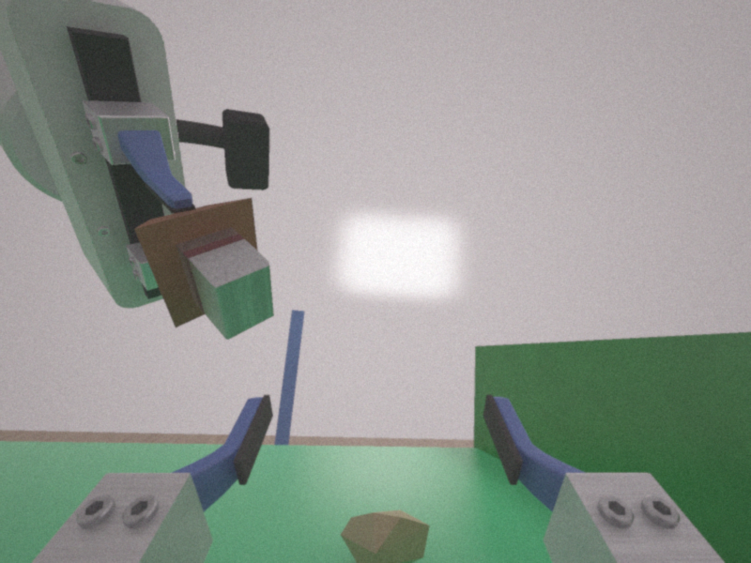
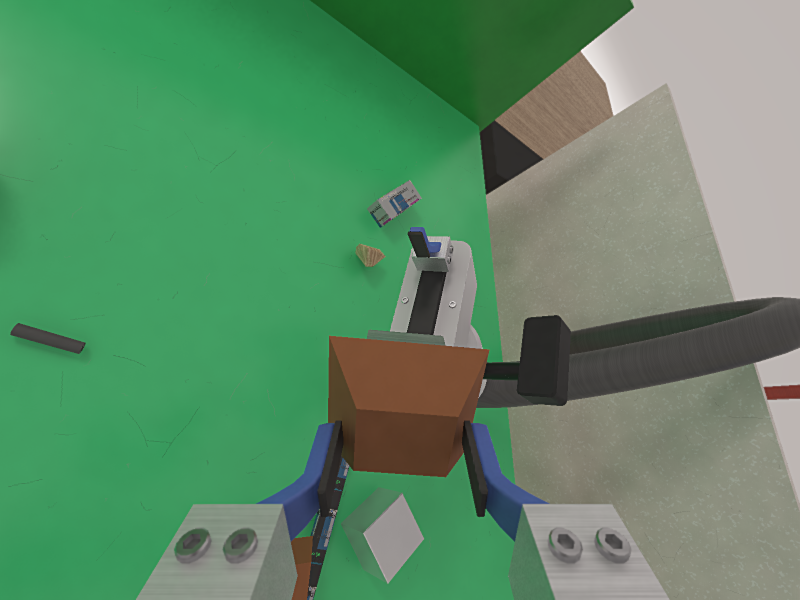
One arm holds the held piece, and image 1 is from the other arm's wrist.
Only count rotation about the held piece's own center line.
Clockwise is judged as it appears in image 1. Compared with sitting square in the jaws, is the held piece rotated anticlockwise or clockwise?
anticlockwise
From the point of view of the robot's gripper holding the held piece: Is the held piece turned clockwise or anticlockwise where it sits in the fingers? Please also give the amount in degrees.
6° clockwise
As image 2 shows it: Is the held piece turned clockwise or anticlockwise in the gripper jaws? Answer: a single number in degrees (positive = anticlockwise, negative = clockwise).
-6
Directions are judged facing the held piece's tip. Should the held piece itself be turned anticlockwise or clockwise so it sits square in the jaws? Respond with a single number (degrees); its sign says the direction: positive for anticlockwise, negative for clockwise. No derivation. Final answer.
-6
